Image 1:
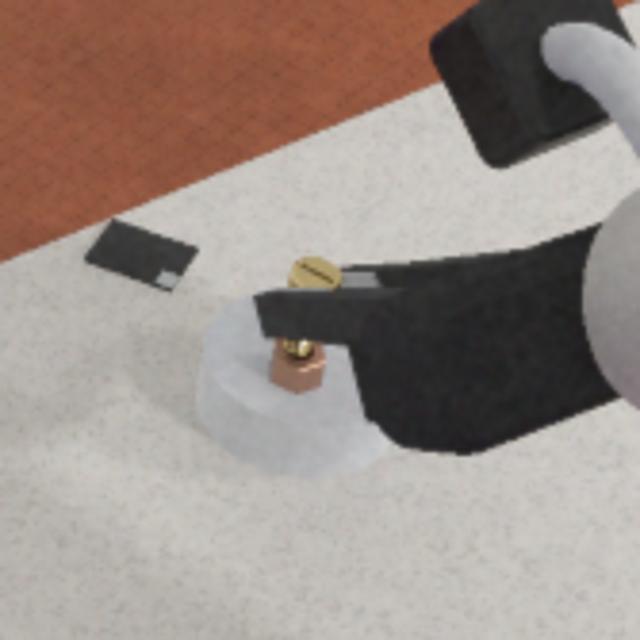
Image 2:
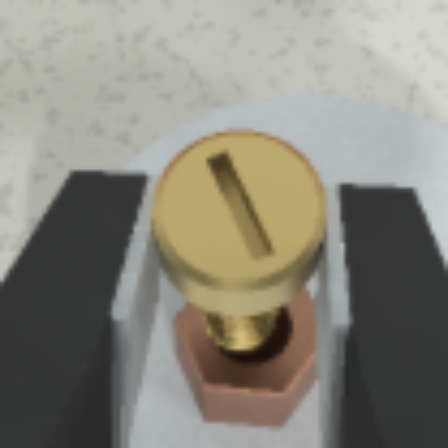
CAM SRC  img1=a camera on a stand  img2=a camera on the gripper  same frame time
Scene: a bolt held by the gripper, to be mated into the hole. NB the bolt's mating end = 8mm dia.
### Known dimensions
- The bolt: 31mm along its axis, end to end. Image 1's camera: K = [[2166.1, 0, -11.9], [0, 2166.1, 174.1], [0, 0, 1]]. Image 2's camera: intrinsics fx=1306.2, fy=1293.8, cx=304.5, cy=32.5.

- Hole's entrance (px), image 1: (300, 350)
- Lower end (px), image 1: (297, 345)
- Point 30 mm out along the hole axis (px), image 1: (314, 273)
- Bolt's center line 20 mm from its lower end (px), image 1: (309, 299)
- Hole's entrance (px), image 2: (252, 326)
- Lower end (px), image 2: (240, 315)
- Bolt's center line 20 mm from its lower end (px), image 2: (240, 249)
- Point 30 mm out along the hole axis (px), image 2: (259, 191)
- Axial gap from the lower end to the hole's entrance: 2.2 mm
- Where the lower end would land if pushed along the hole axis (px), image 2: (239, 323)
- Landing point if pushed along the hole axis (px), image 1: (296, 351)
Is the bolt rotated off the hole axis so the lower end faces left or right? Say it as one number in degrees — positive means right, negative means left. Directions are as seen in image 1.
-4
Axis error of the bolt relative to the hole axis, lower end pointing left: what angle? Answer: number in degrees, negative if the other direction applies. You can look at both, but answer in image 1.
4
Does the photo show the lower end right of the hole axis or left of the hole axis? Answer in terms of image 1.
Left
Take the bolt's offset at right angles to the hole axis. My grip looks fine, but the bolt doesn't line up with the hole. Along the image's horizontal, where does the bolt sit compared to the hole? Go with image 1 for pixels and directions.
To the left of it.
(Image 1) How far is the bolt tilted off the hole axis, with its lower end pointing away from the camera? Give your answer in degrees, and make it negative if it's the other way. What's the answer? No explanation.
5
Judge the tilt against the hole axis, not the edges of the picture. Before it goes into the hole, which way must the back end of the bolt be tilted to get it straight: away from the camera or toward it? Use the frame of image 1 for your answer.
The back end must be tilted 5° away from the camera.
